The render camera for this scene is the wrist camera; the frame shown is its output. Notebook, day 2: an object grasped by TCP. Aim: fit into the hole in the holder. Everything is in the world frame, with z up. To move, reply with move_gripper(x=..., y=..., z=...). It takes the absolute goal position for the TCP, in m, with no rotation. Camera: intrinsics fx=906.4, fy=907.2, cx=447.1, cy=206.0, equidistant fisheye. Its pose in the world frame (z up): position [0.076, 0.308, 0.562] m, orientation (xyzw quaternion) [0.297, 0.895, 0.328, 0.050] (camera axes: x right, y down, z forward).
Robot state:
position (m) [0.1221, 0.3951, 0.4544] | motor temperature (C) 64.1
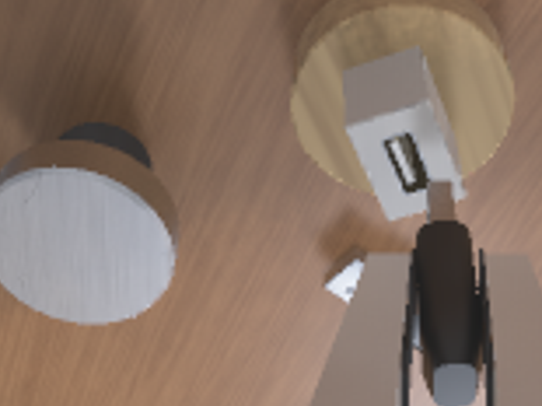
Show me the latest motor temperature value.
64.1 C
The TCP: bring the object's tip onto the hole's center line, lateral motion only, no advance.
move_gripper(x=0.1238, y=0.3890, z=0.4544)
